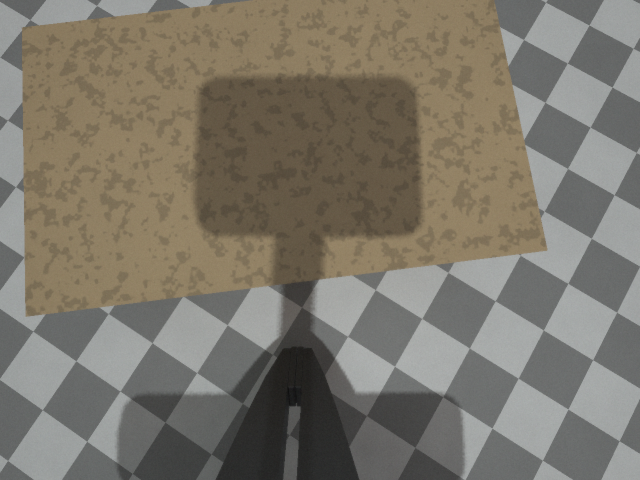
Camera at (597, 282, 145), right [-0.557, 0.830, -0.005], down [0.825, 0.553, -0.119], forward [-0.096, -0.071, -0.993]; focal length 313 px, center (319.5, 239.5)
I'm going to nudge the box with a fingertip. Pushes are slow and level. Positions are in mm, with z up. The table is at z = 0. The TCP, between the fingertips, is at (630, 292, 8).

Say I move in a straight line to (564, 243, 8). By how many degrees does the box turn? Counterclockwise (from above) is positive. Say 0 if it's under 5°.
0

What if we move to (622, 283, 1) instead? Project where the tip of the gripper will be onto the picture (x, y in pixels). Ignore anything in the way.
(292, 325)
